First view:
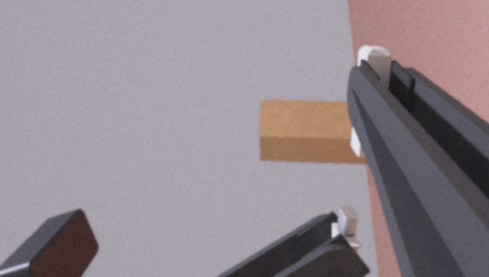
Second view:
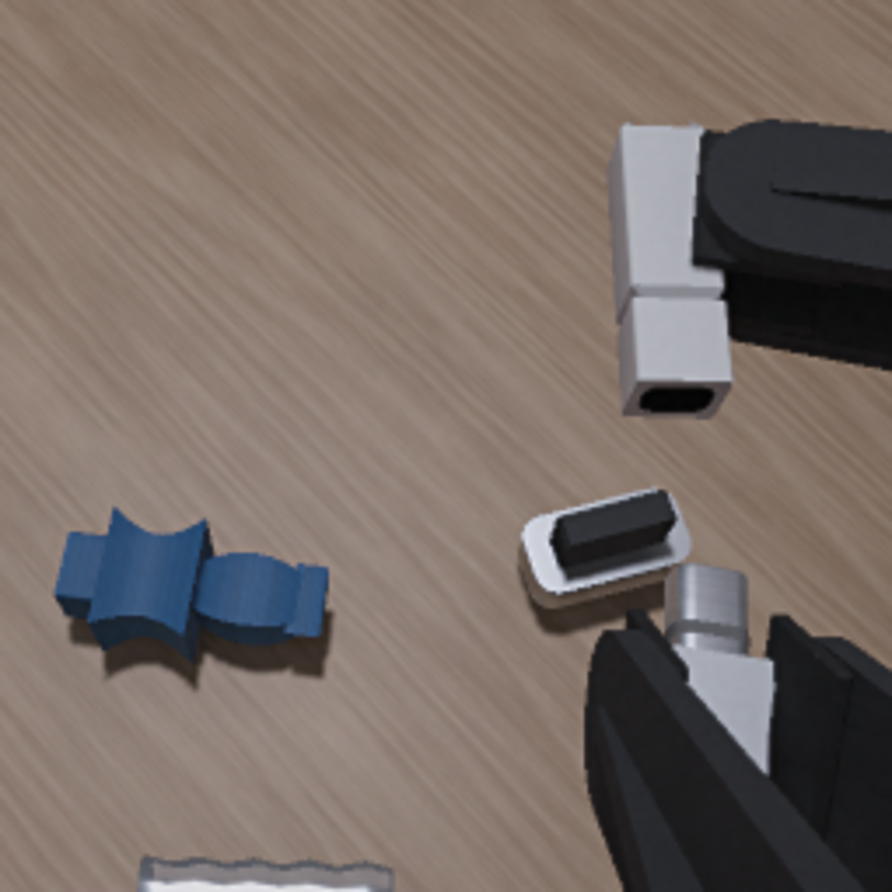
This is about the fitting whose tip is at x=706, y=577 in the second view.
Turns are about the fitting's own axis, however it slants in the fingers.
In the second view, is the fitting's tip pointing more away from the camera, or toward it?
away
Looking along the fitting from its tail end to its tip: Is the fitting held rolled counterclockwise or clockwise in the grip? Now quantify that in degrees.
clockwise, 6°
